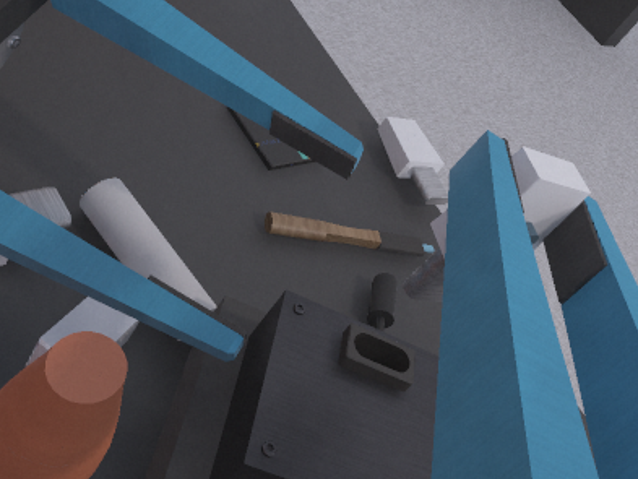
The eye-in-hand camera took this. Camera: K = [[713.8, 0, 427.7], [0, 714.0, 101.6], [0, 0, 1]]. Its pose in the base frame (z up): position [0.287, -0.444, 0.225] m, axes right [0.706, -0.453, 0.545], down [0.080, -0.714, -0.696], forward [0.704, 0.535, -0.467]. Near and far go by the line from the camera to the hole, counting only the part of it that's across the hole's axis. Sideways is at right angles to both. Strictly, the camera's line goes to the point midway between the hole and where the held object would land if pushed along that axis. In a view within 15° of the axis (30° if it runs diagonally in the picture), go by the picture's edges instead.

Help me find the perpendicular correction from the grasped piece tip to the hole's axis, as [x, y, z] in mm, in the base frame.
[0.9, -3.3, 0.0]
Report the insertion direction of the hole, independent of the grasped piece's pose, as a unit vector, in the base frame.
[0.00, 0.00, -1.00]
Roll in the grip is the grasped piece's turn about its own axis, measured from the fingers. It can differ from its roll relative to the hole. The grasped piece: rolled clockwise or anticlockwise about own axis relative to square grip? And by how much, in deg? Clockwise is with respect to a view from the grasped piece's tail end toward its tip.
25° anticlockwise
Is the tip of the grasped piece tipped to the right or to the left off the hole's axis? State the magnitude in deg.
3° left
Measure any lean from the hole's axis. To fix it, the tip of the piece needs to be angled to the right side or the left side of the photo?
It needs to be angled to the right side.
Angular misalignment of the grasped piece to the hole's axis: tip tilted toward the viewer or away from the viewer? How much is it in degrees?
3° toward
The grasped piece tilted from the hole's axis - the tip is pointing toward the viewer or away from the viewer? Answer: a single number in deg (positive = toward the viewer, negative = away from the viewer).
3
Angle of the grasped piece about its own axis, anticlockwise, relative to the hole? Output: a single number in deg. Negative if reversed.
24
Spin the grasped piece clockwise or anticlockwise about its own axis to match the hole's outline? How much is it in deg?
24° clockwise
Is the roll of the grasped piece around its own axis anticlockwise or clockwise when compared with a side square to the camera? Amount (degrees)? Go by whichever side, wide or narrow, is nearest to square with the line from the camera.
33° clockwise
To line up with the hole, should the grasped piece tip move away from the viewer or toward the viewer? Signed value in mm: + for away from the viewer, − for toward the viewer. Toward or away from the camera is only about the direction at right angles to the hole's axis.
-0.6
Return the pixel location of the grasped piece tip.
(425, 291)
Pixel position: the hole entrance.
(382, 352)
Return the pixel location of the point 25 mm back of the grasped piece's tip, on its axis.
(479, 242)
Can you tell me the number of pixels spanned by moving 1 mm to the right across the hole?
3.3
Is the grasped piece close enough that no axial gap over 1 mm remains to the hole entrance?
No
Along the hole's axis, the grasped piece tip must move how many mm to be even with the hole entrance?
28.5 mm
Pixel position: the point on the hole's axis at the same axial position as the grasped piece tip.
(432, 301)
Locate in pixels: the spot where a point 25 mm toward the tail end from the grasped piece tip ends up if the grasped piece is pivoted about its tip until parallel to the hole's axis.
(473, 240)
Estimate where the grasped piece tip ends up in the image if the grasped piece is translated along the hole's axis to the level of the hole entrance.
(375, 343)
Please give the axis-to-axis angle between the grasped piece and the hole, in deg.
5
